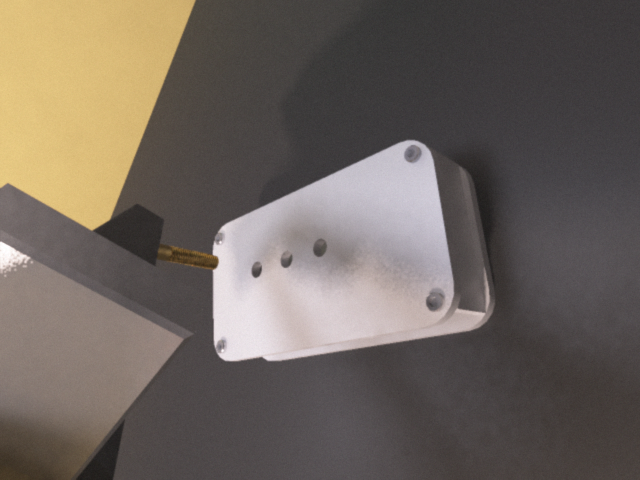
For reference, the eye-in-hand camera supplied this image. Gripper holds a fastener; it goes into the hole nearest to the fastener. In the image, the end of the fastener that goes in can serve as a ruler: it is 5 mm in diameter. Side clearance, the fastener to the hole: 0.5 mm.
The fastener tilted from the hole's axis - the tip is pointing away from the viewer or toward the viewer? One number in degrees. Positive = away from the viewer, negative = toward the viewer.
-1
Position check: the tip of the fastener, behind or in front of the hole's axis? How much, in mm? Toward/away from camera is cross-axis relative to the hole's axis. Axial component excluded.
0 mm
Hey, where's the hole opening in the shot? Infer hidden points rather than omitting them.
(256, 269)
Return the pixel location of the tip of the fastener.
(214, 262)
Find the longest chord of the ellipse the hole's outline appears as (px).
17
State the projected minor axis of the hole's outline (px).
10
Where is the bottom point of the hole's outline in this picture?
(255, 277)
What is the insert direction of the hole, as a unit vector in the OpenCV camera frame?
[0.68, 0.18, 0.71]
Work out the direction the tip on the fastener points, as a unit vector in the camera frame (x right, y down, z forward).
[0.68, 0.20, 0.70]
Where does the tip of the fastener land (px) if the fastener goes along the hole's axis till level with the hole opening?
(256, 269)
